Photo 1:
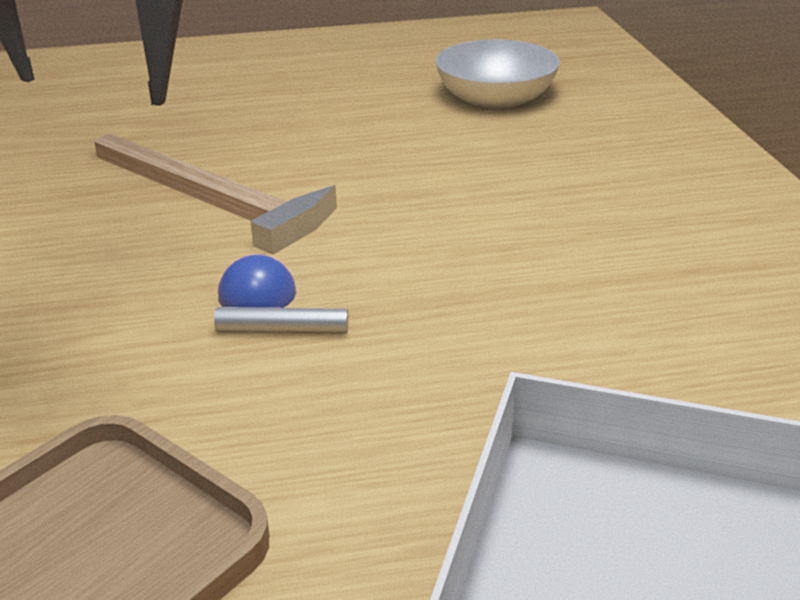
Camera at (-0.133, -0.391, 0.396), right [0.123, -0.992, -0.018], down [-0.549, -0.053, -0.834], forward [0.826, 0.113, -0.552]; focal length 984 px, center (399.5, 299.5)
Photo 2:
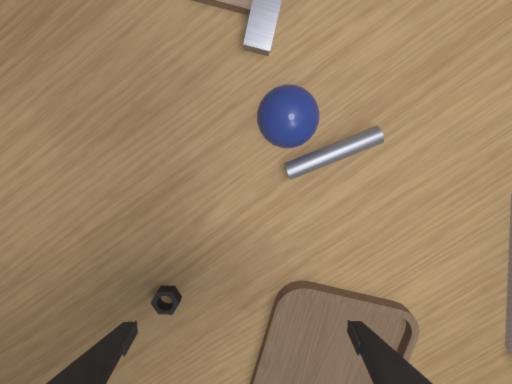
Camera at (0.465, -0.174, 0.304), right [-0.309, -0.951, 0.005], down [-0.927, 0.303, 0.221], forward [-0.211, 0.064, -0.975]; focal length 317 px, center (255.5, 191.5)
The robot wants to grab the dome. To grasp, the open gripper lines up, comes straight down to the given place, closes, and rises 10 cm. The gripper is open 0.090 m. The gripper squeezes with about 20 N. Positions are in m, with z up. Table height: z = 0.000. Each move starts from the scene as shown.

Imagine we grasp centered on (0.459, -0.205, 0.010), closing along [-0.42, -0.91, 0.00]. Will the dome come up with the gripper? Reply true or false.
true

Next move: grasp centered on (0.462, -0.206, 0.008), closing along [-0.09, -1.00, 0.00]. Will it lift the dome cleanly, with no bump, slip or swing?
Yes.

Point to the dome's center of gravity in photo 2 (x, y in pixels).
(289, 117)
